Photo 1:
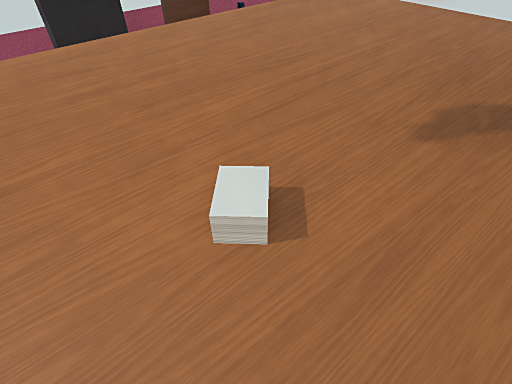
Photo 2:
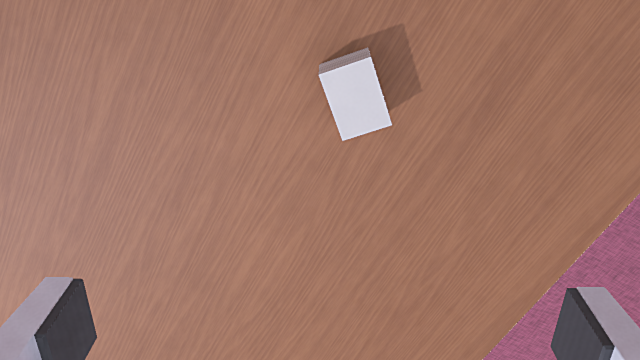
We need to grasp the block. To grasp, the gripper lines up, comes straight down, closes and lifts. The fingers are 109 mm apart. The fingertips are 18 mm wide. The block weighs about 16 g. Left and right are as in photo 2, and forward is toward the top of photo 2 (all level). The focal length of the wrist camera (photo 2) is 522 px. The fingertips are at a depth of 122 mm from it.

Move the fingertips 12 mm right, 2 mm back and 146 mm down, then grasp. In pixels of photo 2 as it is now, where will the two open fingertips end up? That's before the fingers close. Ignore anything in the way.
(238, 108) and (463, 112)

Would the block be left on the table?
Yes

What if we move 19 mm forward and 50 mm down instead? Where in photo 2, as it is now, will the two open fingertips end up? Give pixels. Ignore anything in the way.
(145, 146) and (506, 152)

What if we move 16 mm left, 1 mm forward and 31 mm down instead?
(79, 233) and (459, 240)

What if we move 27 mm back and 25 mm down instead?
(143, 322) and (505, 329)
